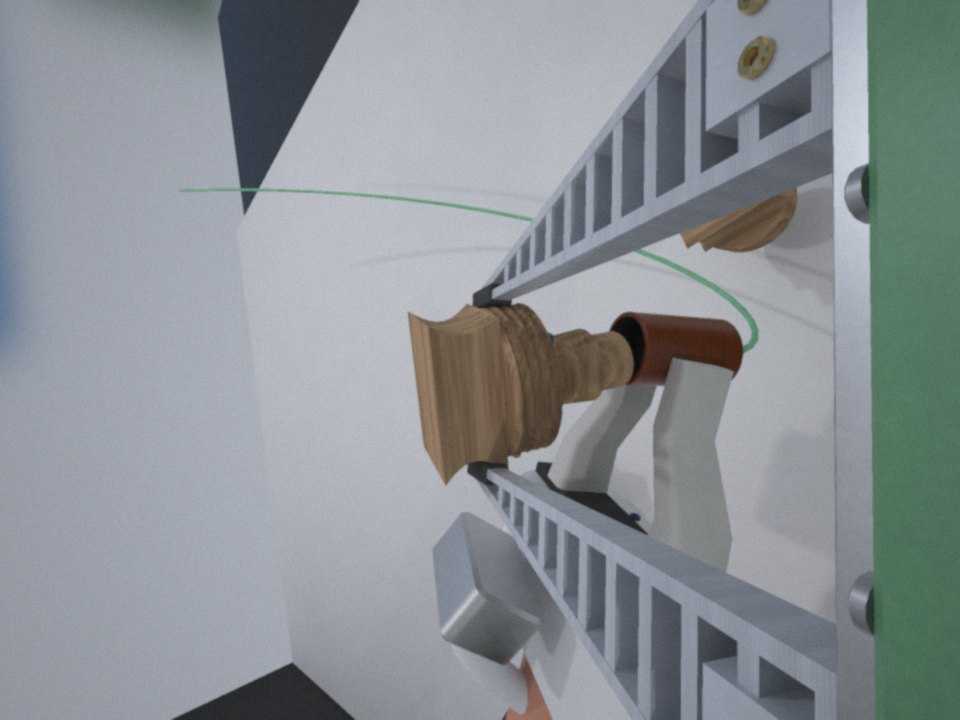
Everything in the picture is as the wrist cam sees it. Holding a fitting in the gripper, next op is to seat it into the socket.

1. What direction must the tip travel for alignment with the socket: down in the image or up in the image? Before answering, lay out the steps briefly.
Tip at [616, 358], socket at [624, 348]
Gap along the axis ≈ 2.2 mm
Pushed straight in, it lands at [621, 358]
Its miss has a component of 10.8 px down in the image
Scale that way ≈ 2.75 px/mm
Offset = 10.8 / 2.75 = 3.9 mm
Answer: Up
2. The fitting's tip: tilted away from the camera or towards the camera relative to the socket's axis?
Away
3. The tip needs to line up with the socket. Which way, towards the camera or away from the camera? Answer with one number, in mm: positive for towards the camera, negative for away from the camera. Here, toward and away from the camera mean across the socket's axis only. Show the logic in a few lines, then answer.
Tip at [616, 358], socket at [624, 348]
Gap along the axis ≈ 2.2 mm
Pushed straight in, it lands at [621, 358]
Its miss has a component of 2.6 px away from the camera
Scale that way ≈ 1.59 px/mm
Offset = 2.6 / 1.59 = 1.6 mm
Answer: +1.6
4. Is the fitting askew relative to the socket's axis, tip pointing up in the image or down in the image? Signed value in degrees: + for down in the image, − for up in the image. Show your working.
Tip at [616, 358]
50 mm back along its center line: [488, 383]
If it were straight, that would be at [485, 352]
The difference has a component of 30.4 px down in the image
At about 3.0 px/mm, that's 30.4 / 3.0 = 10.1 mm
Its tail end leans asin(10.1 / 50) = 12° that way, so its tip points up in the image
Answer: -12
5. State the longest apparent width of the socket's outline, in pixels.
64 px
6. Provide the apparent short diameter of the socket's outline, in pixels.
37 px
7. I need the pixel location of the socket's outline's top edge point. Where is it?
[626, 316]
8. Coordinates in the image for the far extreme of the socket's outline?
[607, 347]
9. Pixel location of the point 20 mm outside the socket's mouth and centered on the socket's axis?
[575, 345]
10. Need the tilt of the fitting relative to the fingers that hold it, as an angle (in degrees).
91°
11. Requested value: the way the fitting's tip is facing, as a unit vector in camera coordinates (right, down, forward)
[0.94, -0.16, 0.31]
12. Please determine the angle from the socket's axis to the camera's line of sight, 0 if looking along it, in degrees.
56°
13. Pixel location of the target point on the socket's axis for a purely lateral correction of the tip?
[619, 348]
